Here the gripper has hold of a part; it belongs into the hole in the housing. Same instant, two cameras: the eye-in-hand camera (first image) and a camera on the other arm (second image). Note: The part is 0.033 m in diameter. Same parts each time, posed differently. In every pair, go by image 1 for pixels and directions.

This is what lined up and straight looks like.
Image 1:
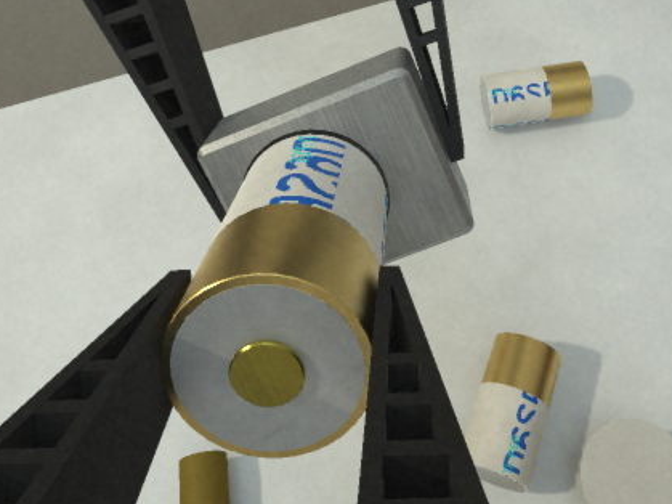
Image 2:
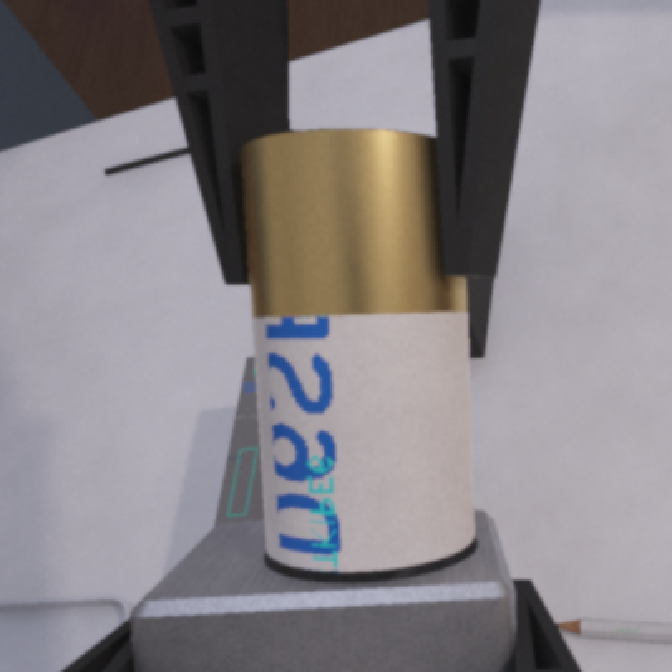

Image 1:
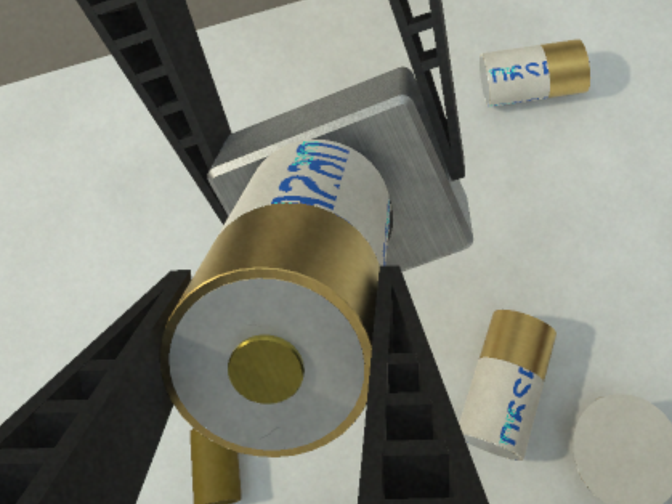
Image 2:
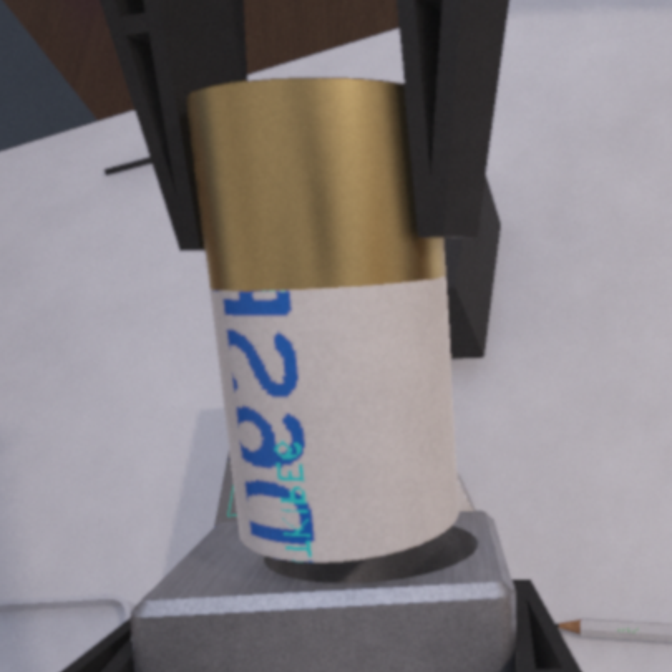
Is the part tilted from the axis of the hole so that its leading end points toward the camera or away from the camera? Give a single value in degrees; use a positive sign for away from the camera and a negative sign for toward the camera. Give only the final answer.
5.4
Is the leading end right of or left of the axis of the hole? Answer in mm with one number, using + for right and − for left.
-1
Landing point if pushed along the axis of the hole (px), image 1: (321,194)
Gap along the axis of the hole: 6 mm

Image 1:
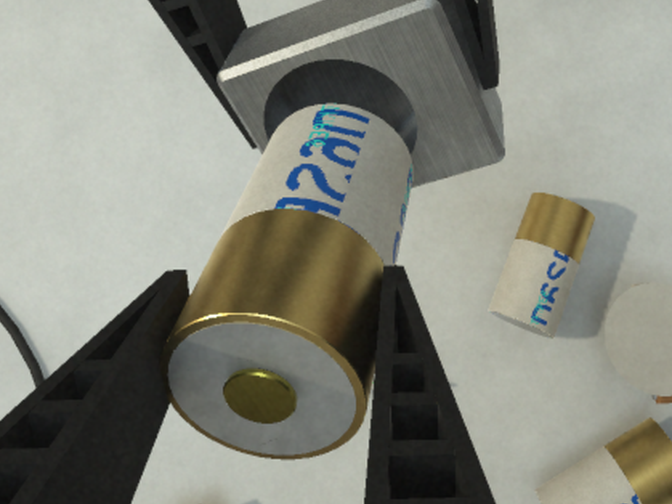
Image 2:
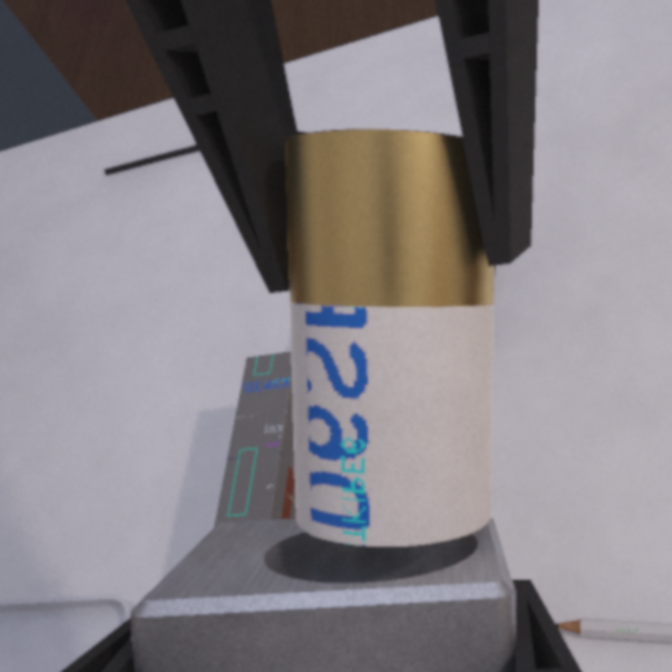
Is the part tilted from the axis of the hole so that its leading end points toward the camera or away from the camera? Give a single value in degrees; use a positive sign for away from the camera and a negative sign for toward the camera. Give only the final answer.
0.9
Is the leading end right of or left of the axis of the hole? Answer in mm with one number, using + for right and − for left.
2
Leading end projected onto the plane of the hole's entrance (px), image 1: (342,158)
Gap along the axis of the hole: 3 mm
